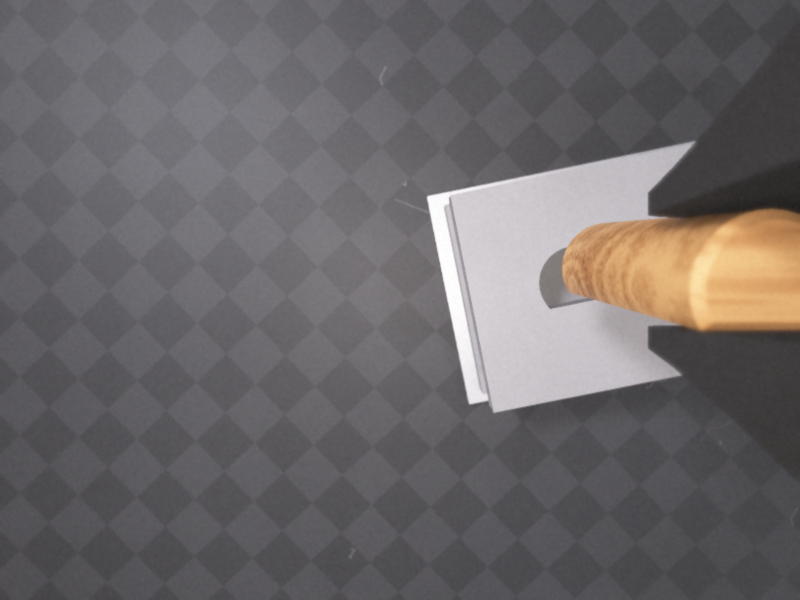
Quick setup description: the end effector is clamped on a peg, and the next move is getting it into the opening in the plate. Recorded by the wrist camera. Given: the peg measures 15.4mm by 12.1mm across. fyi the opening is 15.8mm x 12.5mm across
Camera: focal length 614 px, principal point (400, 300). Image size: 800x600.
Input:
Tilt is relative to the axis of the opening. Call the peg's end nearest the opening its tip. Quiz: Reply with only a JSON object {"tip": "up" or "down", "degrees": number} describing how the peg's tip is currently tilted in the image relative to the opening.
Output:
{"tip": "up", "degrees": 3}
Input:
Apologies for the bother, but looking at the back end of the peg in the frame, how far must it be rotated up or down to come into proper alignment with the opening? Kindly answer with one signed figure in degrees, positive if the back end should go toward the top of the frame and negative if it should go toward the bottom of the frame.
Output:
+3°
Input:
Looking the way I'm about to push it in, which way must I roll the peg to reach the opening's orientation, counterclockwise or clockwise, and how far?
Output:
Counterclockwise, 12°.
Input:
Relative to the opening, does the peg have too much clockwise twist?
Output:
Yes.
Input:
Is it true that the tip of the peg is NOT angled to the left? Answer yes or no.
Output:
no
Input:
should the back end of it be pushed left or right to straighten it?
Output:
left
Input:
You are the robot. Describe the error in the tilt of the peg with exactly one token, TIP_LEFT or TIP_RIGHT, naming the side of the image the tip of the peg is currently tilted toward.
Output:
TIP_LEFT
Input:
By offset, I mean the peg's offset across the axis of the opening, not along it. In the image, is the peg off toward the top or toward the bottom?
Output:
Top
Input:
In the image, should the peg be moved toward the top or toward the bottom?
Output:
Bottom
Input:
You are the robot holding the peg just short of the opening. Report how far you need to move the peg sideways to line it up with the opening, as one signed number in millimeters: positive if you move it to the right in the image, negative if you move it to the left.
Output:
+2.0 mm
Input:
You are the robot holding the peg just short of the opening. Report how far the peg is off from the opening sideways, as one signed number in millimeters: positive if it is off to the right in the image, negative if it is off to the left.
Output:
-2.0 mm
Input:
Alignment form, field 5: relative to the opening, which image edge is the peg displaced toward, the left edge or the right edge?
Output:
Left edge
